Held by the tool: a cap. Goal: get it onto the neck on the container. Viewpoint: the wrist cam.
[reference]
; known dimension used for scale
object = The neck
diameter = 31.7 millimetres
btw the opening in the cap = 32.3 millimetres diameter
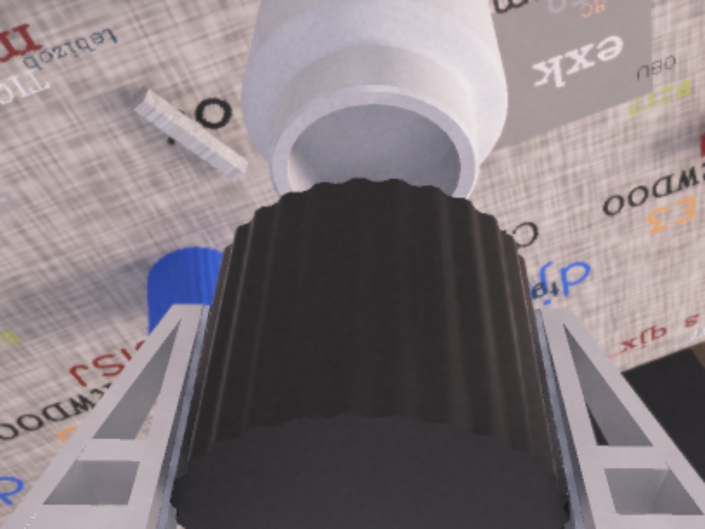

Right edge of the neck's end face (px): (475, 172)
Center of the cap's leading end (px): (372, 288)
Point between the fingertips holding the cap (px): (370, 317)
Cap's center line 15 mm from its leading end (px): (370, 402)
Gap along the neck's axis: 25 mm
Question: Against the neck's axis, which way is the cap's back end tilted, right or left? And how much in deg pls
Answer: 0.7° left
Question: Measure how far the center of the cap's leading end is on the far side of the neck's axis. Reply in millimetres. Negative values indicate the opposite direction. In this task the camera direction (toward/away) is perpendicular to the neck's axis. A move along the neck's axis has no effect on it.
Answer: -4
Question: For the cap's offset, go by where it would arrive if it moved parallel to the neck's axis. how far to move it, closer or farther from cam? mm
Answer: farther, 4 mm
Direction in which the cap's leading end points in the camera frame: [0.03, -0.62, 0.78]
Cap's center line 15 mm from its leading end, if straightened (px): (372, 402)
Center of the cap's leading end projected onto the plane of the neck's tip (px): (372, 152)
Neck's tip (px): (373, 172)
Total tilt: 0.7°
